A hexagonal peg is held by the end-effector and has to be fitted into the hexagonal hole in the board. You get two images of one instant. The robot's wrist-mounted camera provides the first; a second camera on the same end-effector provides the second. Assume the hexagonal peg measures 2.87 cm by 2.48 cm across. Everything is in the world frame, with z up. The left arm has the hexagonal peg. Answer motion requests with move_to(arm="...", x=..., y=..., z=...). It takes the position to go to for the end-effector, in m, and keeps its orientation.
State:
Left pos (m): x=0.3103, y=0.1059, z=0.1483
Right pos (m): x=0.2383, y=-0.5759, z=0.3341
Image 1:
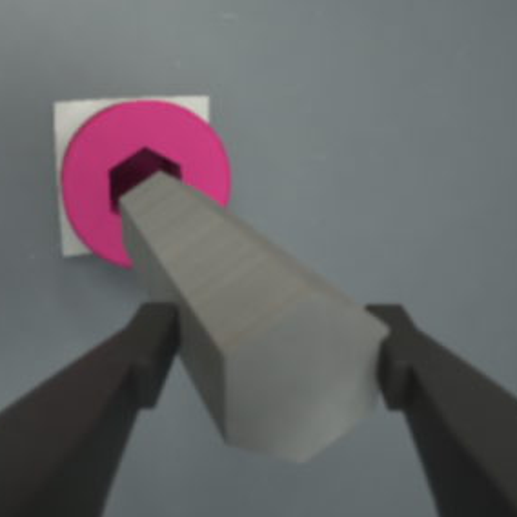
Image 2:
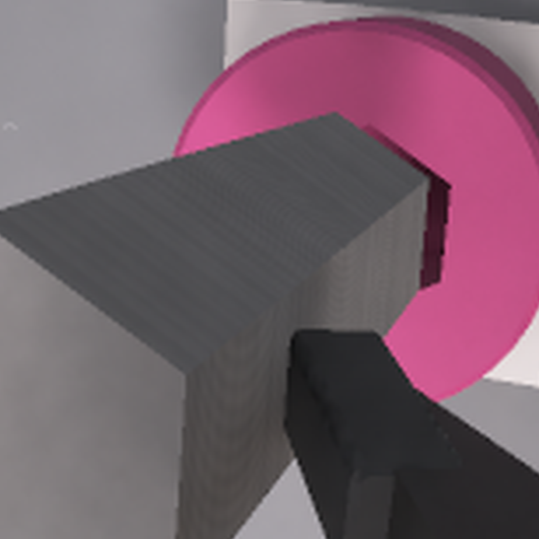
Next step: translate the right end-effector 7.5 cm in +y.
move_to(arm="right", x=0.2383, y=-0.5009, z=0.3341)
